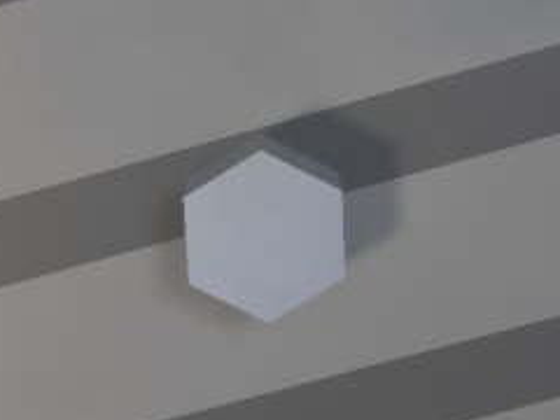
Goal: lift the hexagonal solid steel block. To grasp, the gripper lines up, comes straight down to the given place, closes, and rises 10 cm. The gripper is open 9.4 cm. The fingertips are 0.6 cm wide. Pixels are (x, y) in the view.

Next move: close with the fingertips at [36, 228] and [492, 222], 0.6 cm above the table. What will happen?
It's held firmly, and lifts cleanly.
